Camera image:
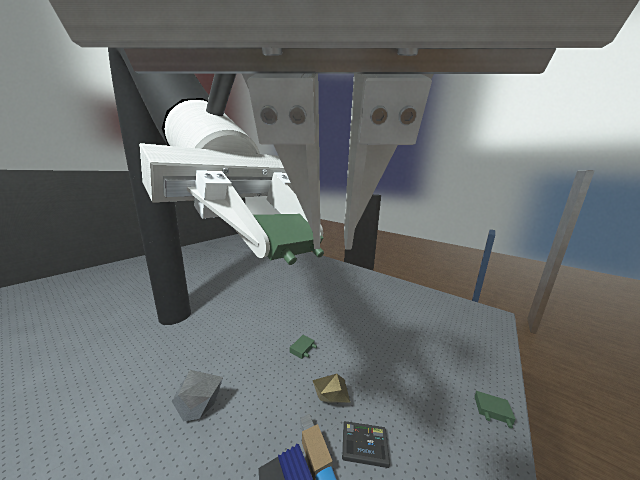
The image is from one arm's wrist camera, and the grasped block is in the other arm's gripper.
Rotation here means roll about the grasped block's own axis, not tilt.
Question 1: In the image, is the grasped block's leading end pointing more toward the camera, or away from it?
Toward
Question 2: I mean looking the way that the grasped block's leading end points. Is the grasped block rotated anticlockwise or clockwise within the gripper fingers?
Anticlockwise
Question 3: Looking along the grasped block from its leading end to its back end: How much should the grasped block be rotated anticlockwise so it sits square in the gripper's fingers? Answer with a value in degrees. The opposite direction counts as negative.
7
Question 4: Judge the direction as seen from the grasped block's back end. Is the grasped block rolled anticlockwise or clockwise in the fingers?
Anticlockwise
